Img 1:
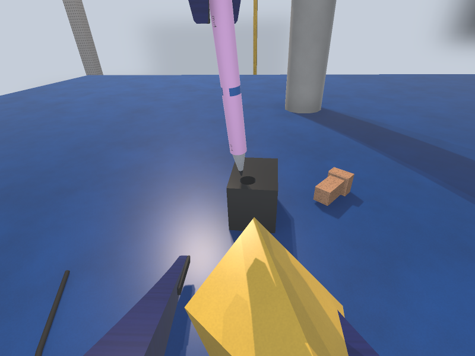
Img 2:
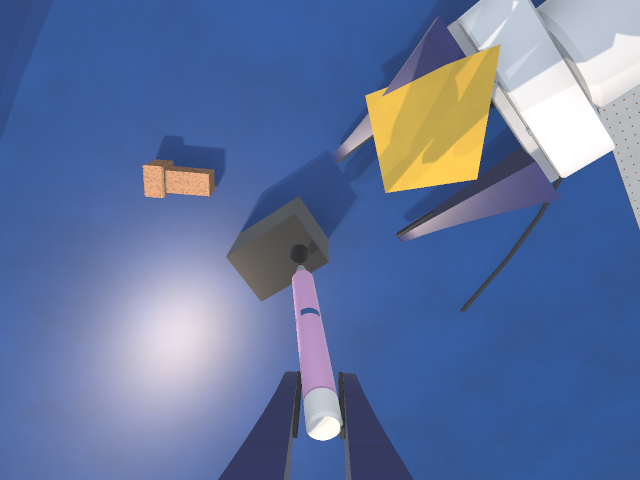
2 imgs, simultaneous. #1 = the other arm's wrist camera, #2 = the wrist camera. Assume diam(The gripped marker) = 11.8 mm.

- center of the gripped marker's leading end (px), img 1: (241, 175)
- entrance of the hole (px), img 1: (247, 180)
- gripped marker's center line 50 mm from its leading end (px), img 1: (233, 111)
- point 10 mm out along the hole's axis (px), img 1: (247, 168)
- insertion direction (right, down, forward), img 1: [0.03, 0.86, 0.51]
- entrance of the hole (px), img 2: (299, 253)
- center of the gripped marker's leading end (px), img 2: (300, 264)
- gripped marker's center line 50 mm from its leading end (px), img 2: (306, 306)
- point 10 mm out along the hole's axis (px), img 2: (298, 260)
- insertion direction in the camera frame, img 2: [0.01, -0.35, 0.94]
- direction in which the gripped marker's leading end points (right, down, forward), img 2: [-0.11, -0.35, 0.93]
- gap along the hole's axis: 2.4 mm
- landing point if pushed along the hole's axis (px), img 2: (300, 262)
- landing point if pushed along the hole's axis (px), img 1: (241, 178)

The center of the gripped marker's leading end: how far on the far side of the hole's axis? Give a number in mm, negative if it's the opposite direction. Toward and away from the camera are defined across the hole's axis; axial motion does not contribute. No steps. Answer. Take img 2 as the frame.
5.4

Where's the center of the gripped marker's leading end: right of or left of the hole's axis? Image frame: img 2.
right

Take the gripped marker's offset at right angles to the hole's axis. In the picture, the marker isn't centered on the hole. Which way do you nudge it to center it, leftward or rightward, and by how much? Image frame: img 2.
Leftward, 1.4 mm

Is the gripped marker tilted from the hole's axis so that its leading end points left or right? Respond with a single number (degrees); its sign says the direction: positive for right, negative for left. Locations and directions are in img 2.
-7

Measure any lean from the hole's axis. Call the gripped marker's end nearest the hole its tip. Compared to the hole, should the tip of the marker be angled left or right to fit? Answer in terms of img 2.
Right.
